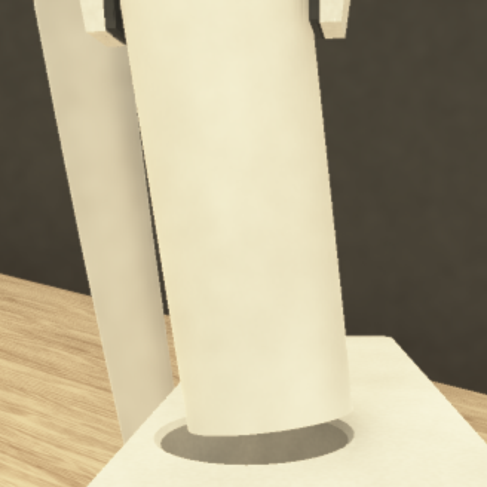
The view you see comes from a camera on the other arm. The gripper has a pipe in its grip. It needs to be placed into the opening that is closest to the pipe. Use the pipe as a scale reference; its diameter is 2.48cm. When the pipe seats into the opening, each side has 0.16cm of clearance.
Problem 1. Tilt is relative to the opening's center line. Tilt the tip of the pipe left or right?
Left
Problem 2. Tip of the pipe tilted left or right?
Right
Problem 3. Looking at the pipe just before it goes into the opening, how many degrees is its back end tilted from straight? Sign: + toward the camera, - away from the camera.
-6.5°
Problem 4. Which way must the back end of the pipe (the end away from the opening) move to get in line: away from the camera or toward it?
Toward it
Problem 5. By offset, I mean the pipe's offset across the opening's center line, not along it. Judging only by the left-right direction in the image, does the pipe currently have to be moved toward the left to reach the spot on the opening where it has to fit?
Yes
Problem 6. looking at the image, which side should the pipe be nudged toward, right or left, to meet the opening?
left
